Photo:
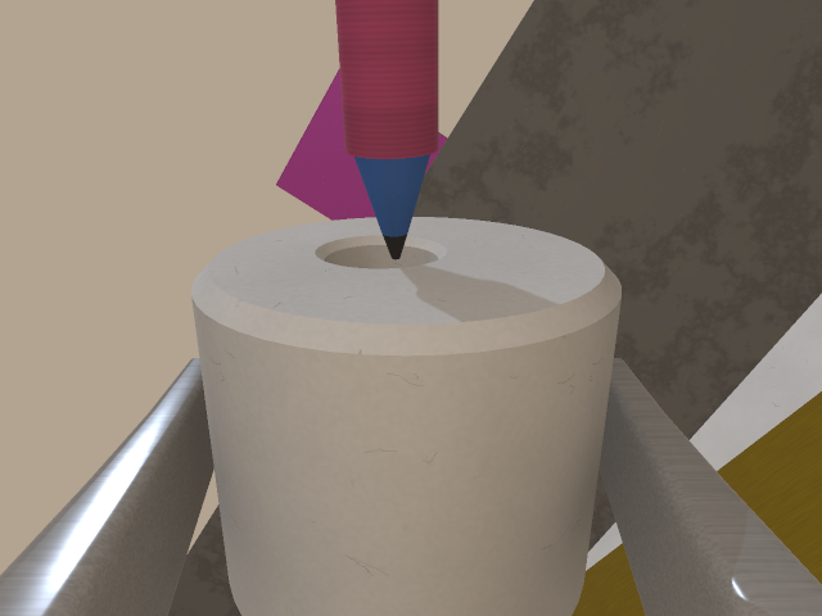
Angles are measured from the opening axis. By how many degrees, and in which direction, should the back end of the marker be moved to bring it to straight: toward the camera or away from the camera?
5°, away from the camera

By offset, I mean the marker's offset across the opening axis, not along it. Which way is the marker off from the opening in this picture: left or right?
right

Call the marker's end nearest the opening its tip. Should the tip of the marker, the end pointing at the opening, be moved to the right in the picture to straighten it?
No

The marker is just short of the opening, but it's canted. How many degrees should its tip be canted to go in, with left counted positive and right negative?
+2°

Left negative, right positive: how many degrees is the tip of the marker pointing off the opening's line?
2°

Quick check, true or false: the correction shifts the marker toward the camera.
False

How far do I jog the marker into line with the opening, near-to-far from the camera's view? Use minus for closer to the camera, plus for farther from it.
+5 mm

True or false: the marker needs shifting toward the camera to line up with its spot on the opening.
False
